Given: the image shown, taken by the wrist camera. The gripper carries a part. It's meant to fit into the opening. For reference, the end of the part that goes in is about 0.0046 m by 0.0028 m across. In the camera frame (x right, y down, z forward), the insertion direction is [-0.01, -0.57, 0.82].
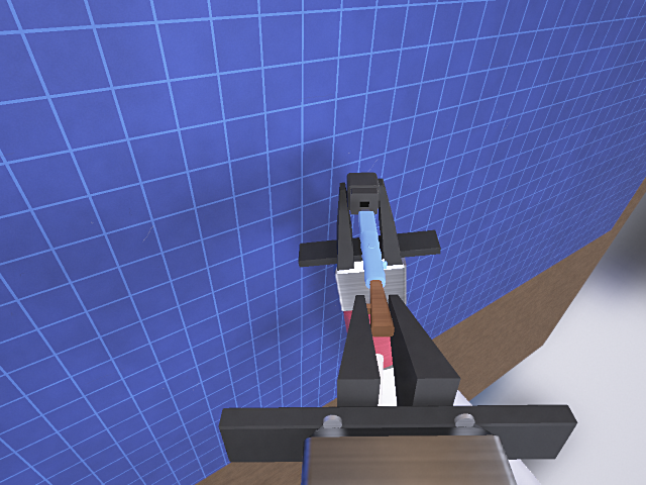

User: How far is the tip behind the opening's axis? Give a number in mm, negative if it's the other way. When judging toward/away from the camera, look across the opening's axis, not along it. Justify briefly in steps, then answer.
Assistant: Tip at [365, 210], opening at [364, 204]
Gap along the axis ≈ 10.5 mm
Pushed straight in, it lands at [363, 201]
Its miss has a component of 2.9 px toward the viewer
Scale that way ≈ 1.61 px/mm
Offset = 2.9 / 1.61 = 1.8 mm
=> -1.8
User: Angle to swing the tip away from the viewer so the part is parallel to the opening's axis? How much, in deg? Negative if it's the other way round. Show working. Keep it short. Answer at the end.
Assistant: If it were straight, the part would be seen about 30° from end-on
It's seen about 31° from end-on
Its back end leans 31 - 30 = 1° away from the viewer, so its tip points toward the viewer
=> 1
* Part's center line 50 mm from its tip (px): [373, 271]
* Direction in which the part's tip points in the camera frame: [-0.01, -0.57, 0.82]
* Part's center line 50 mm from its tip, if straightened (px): [374, 270]
